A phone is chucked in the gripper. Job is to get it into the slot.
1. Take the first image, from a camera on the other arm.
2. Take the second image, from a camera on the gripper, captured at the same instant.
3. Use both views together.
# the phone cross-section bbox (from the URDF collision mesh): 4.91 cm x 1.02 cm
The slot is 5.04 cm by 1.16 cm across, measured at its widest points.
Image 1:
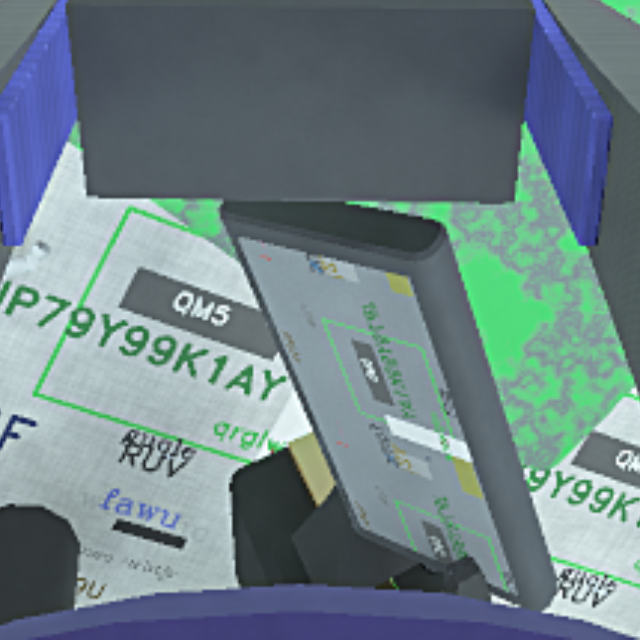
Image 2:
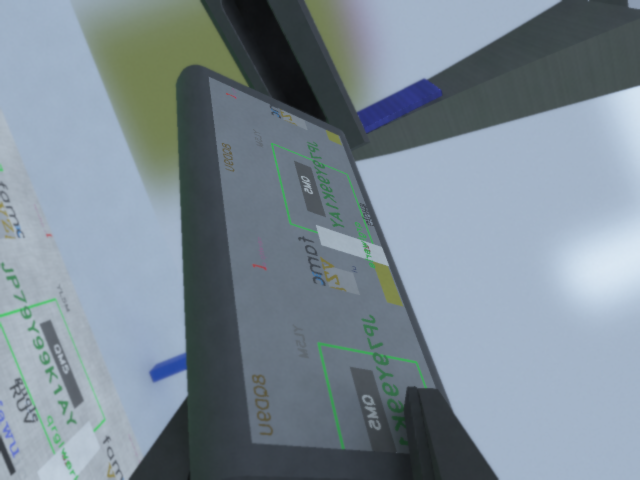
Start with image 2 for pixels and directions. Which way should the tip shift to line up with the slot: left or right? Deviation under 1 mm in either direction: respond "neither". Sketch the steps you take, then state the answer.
Tip at (266, 113), slot at (278, 68)
Gap along the axis ≈ 19.1 mm
Pushed straight in, it lands at (266, 93)
Its miss has a component of 13.0 px left
Scale that way ≈ 3.42 px/mm
Offset = 13.0 / 3.42 = 3.8 mm
Answer: right
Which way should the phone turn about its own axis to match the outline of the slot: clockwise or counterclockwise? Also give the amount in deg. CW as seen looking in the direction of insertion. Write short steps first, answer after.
Across its tip, its midline runs from (182, 76) to (336, 144)
Matched to the slot, that would run from (218, 39) to (303, 171)
So it's rolled about 32° counterclockwise
Answer: clockwise, 32°
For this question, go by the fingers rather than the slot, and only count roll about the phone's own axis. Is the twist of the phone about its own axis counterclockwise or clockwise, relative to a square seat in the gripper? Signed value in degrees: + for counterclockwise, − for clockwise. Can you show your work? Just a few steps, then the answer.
Across its tip, its midline runs from (182, 76) to (336, 144)
Square in the fingers, that would run from (176, 122) to (352, 104)
So it's rolled about 33° clockwise
Answer: -33
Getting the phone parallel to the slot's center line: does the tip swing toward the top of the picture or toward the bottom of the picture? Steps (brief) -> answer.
Tip at (266, 113)
50 mm back along its center line: (299, 250)
If it were straight, that would be at (265, 197)
The difference has a component of 60.3 px toward the bottom of the picture
At about 4.47 px/mm, that's 60.3 / 4.47 = 13.5 mm
Its tail end leans asin(13.5 / 50) = 16° that way, so its tip points toward the top of the picture
Answer: down
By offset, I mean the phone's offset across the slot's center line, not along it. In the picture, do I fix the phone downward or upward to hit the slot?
Fix it upward in the picture.
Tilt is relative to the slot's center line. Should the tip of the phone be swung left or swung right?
It should be swung right.
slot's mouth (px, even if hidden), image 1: (296, 150)
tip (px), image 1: (323, 215)
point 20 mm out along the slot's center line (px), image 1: (297, 243)
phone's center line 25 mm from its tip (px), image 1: (360, 313)
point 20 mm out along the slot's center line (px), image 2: (279, 86)
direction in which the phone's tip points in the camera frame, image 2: [-0.20, -0.72, 0.67]
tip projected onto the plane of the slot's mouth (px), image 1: (324, 128)
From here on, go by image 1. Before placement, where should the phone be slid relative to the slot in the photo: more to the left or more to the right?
It should be slid more to the left.
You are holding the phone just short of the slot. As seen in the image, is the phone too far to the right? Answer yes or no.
Yes
